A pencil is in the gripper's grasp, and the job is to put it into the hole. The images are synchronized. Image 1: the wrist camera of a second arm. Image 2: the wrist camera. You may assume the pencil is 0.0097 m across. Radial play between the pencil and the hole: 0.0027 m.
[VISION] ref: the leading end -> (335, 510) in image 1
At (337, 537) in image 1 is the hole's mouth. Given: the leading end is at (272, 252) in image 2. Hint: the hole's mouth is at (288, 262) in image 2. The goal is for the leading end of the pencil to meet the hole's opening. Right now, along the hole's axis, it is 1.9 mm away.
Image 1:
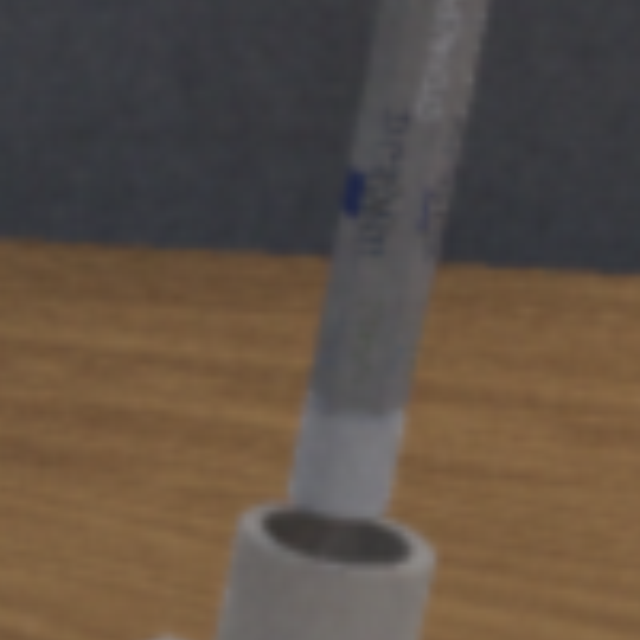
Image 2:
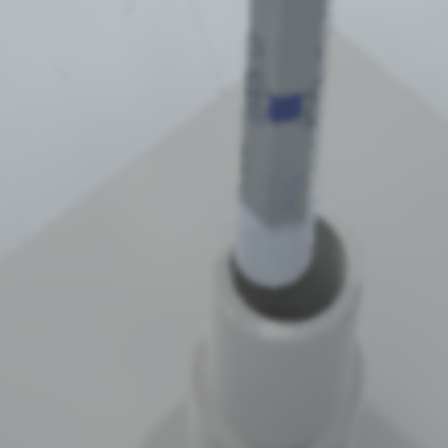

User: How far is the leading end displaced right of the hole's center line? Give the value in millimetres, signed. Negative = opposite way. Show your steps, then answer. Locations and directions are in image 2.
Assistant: Leading end at (272, 252), hole at (288, 262)
Gap along the axis ≈ 1.9 mm
Pushed straight in, it lands at (272, 262)
Its miss has a component of 16.5 px left
Scale that way ≈ 7.89 px/mm
Offset = 16.5 / 7.89 = 2.1 mm
Final answer: -2.1

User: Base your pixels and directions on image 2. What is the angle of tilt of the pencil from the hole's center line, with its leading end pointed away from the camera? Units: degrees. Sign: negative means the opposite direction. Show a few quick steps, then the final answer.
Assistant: Leading end at (272, 252)
30 mm back along its center line: (285, 85)
If it were straight, that would be at (287, 84)
The difference has a component of 0.6 px toward the camera
At about 7.33 px/mm, that's 0.6 / 7.33 = 0.1 mm
Its rear end leans asin(0.1 / 30) = 0° that way
Final answer: 0

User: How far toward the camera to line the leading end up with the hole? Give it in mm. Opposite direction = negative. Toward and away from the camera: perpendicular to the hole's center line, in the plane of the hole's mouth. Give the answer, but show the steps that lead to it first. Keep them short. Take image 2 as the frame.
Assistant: Image 2: leading end at (272, 252), hole at (288, 262)
Image 1: leading end at (335, 510), hole at (337, 537)
Let g be the gap along the axis, d the offset away from image 2's camera, and s the offset to the right in image 2
s ≈ -2.1 mm
In image 2 it looks 0.9 mm out along the axis: 0.55 g + 0.84 d + 0.01 s = 0.9
In image 1 it looks 2.5 mm out along the axis: 0.94 g + 0.08 d - 0.32 s = 2.5
Solving: g = 2.0 mm, d = -0.2 mm
Final answer: -0.2
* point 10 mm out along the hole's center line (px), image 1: (356, 440)
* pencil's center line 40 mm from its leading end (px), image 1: (413, 109)
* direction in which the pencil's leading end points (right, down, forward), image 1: [-0.18, 0.92, 0.34]
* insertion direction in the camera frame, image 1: [-0.18, 0.92, 0.34]
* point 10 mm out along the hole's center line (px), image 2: (293, 210)
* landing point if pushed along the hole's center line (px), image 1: (331, 529)

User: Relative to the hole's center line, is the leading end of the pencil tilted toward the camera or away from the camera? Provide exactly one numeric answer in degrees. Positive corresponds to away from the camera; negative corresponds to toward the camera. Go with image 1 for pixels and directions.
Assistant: 0
